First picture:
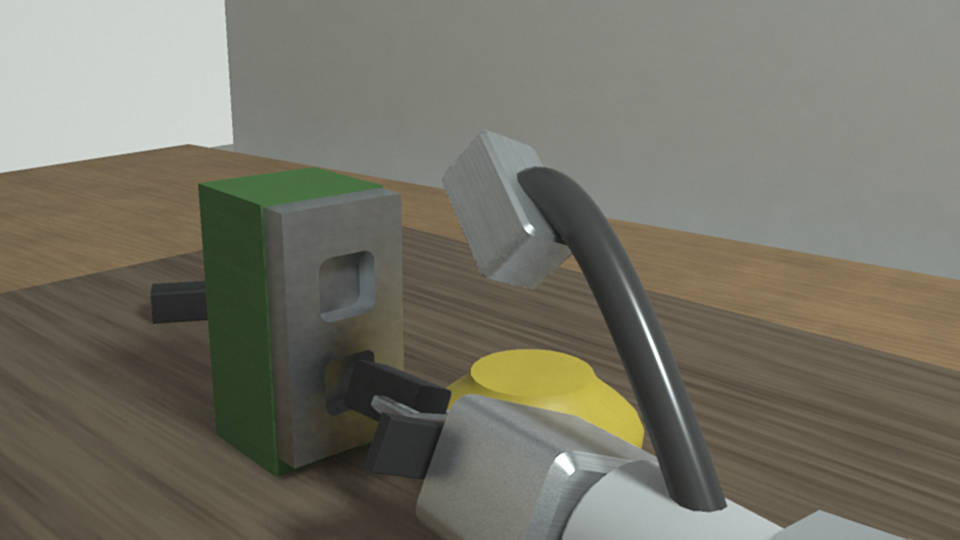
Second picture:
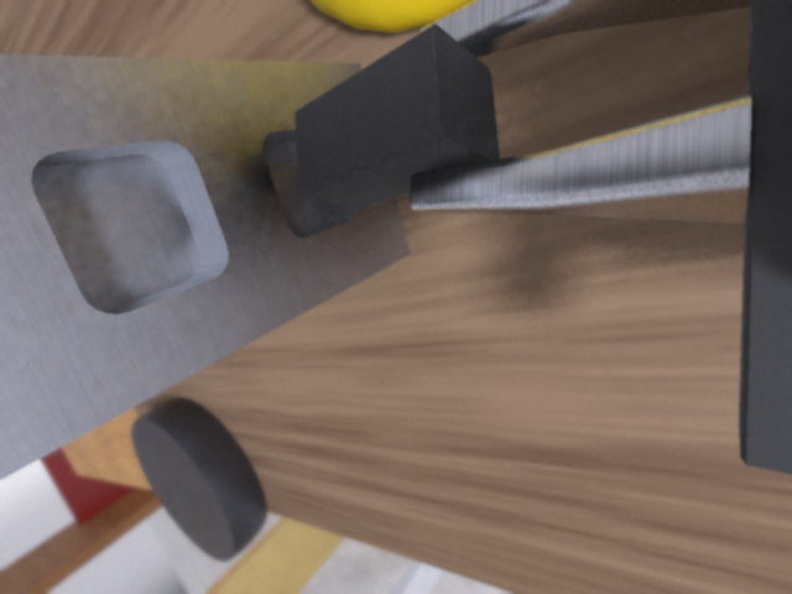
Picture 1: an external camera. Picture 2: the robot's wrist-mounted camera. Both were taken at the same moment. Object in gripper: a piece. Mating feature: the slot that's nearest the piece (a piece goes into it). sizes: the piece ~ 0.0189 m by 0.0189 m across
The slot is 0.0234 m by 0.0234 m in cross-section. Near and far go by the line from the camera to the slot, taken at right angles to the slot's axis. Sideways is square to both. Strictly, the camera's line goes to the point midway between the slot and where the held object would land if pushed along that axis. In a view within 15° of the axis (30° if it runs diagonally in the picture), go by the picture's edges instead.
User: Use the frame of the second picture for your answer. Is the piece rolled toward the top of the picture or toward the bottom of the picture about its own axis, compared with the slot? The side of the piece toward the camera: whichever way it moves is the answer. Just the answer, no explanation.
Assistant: up
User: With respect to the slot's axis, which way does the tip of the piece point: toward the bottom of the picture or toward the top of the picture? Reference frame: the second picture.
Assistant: down
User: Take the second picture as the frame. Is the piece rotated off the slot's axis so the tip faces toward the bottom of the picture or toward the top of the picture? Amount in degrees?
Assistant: 5° down
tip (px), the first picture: [366, 385]
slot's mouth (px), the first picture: [350, 382]
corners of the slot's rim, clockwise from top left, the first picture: [324, 362], [374, 347], [375, 401], [326, 418]
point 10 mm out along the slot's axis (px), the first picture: [365, 390]
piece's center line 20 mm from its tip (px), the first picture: [401, 400]
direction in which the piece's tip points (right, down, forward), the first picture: [-0.72, -0.20, 0.66]
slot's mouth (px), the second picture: [314, 180]
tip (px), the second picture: [331, 162]
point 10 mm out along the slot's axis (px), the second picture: [345, 171]
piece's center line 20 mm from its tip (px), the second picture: [400, 130]
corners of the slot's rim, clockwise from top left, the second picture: [257, 133], [333, 124], [360, 217], [293, 242]
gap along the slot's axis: 7.2 mm
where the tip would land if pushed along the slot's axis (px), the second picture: [309, 169]
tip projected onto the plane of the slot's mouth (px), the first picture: [356, 379]
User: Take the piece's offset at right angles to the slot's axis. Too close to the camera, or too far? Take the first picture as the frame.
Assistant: Too far.
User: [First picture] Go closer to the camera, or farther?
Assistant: Closer.
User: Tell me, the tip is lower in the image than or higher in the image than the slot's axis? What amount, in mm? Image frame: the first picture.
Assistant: 1.9 mm higher
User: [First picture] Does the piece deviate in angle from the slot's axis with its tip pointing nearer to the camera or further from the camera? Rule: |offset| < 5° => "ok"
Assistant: ok
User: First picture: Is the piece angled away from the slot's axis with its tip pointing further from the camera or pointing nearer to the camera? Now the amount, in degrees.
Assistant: 4° nearer
